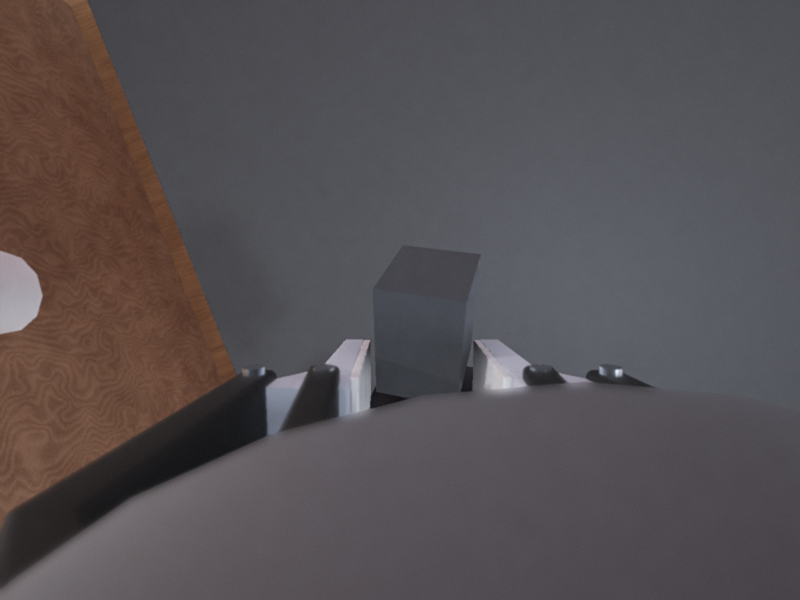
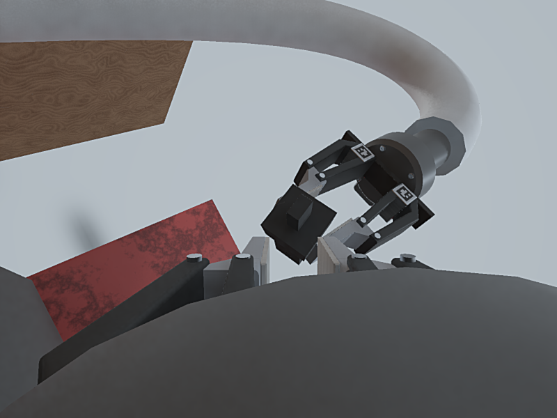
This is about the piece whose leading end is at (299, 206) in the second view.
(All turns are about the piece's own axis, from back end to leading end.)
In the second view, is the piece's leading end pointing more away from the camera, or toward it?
toward
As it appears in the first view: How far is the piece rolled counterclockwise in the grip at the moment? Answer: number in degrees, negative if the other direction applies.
-16
